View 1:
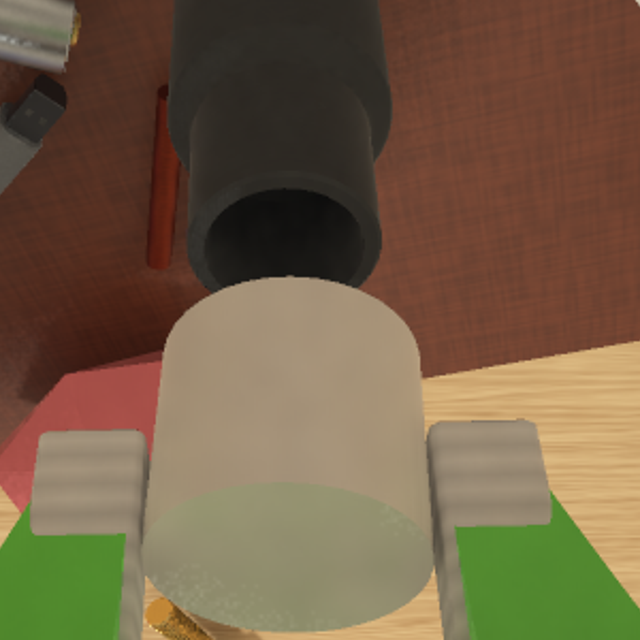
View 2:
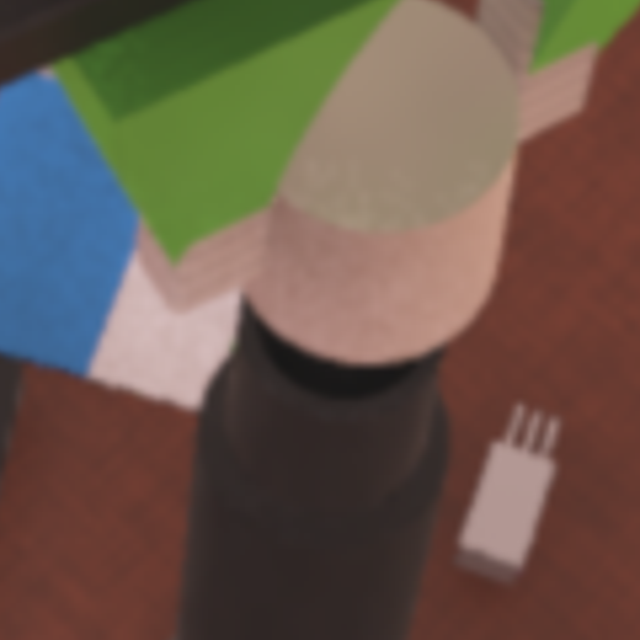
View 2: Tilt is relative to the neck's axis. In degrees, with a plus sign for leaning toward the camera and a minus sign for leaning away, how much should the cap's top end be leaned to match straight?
-2°

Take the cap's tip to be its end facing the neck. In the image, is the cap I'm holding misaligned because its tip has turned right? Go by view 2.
Yes

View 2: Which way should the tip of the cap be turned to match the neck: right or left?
Left

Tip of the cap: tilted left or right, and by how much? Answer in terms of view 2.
Right by 2°

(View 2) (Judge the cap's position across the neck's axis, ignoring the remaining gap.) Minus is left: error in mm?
0.8 mm
